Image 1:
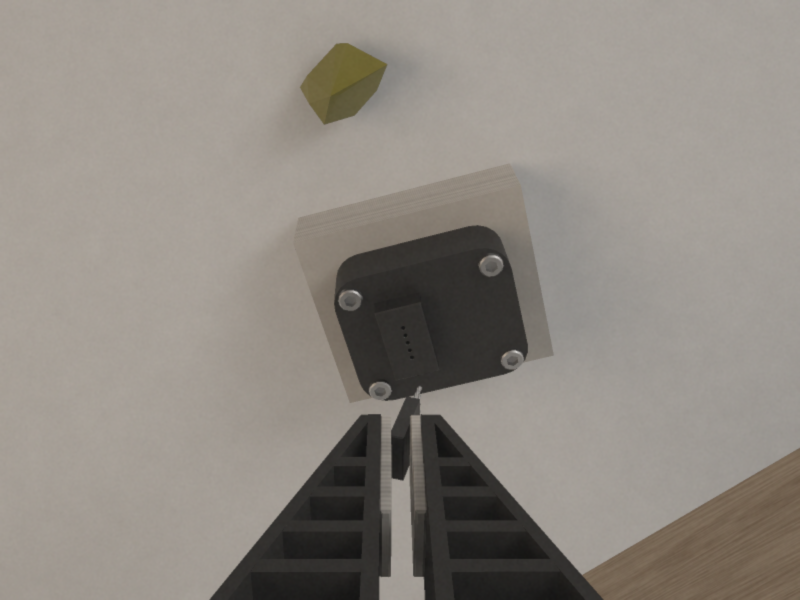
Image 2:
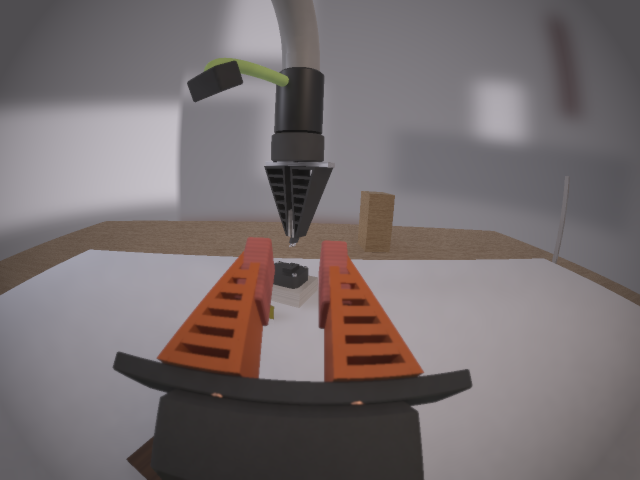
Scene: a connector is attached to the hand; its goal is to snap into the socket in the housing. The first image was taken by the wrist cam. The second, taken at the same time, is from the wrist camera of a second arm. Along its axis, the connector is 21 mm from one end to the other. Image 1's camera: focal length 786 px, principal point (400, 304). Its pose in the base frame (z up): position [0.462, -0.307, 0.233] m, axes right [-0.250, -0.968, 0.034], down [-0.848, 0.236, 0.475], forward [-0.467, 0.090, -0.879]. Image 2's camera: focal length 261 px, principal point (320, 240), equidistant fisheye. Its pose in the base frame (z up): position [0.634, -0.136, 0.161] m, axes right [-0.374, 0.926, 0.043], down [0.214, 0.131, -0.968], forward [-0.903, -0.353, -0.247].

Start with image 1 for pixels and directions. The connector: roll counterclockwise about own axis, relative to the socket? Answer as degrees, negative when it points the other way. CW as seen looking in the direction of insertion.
-15.3
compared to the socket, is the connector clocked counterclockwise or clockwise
clockwise
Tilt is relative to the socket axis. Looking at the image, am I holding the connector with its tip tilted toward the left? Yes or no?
No
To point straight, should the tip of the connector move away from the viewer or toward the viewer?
away
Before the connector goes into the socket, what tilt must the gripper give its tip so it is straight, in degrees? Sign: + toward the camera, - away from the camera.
-2.1°
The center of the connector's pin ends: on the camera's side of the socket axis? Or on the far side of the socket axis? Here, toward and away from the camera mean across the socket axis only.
Far side
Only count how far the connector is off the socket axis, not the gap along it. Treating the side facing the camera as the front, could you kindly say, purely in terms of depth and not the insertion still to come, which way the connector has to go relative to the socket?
Toward the front
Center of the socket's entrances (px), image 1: (407, 343)
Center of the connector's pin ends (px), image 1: (419, 403)
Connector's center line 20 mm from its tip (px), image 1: (397, 455)
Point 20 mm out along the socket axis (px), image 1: (410, 382)
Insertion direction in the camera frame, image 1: [-0.03, -0.47, 0.88]
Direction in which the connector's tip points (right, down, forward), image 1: [0.28, -0.51, 0.82]
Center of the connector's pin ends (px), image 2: (292, 246)
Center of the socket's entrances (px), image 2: (291, 265)
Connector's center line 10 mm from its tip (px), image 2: (294, 240)
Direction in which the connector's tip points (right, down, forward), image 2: [-0.32, 0.87, 0.36]
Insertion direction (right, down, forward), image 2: [-0.04, 0.97, 0.25]
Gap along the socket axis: 25 mm
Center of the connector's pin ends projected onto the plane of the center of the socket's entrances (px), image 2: (291, 264)
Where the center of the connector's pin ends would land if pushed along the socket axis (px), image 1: (414, 352)
